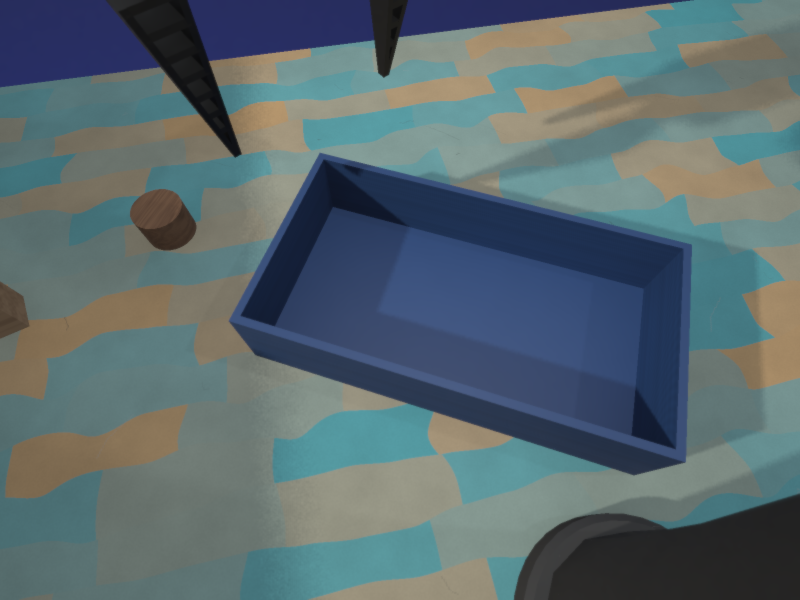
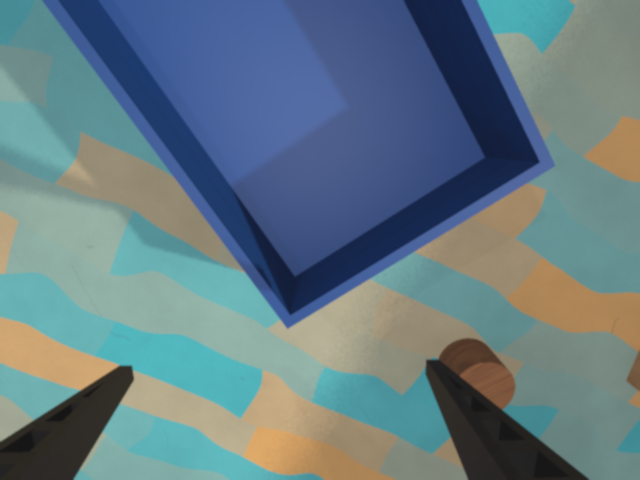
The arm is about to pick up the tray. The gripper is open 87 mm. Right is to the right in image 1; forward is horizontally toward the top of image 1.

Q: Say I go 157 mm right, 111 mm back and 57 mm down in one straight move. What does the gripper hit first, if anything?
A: The tray
